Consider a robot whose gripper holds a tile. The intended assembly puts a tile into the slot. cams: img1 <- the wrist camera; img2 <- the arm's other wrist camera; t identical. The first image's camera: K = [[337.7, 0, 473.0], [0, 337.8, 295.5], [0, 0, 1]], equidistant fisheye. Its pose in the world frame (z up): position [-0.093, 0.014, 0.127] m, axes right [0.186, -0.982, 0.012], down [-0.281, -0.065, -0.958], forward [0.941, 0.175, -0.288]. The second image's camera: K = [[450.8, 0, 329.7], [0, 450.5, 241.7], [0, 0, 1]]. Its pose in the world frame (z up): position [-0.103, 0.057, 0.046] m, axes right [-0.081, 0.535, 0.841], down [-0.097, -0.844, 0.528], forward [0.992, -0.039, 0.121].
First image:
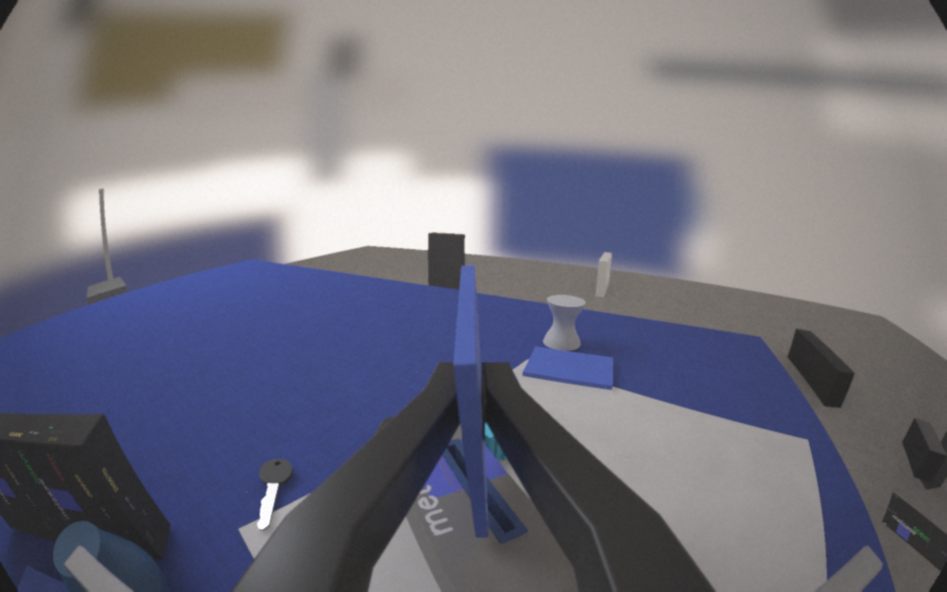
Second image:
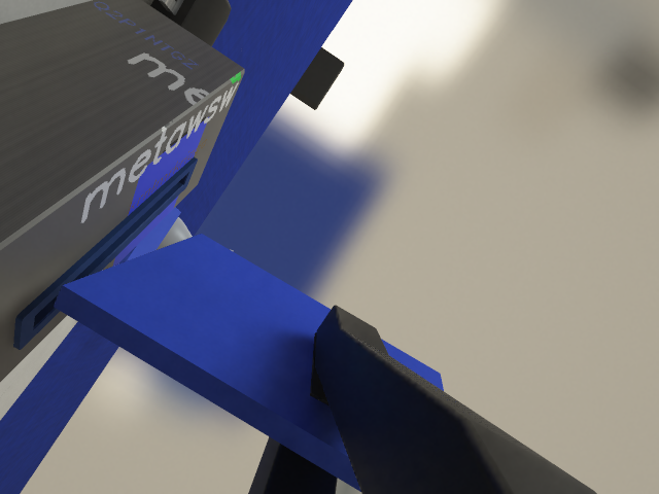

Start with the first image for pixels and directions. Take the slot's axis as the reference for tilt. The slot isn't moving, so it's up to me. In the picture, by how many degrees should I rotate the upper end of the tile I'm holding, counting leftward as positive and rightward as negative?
-4°

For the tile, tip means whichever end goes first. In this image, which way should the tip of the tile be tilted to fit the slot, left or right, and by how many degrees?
Left, 4 degrees

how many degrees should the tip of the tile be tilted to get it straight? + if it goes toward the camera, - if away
+9°

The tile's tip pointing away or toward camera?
away
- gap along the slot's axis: 7 mm
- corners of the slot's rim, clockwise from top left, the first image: [446, 446], [455, 444], [516, 528], [504, 532]
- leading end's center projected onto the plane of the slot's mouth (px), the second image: [118, 244]
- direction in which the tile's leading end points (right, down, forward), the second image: [-0.86, -0.50, 0.04]
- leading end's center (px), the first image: [480, 477]
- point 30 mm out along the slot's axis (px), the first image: [478, 429]
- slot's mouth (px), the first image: [476, 483]
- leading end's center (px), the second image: [145, 260]

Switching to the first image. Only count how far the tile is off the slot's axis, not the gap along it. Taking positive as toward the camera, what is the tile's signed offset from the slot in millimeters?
+3 mm

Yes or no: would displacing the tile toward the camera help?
No
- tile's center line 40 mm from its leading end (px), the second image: [301, 352]

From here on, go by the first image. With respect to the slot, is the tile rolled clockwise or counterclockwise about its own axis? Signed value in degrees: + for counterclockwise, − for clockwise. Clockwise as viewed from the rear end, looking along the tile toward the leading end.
-26

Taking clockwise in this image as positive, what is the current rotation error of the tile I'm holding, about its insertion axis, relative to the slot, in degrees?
+26°
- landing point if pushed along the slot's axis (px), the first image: [480, 488]
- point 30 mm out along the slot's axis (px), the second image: [241, 304]
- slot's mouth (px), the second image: [126, 236]
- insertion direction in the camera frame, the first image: [-0.01, 0.96, 0.29]
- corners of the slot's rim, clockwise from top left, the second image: [36, 315], [188, 172], [184, 185], [34, 328]
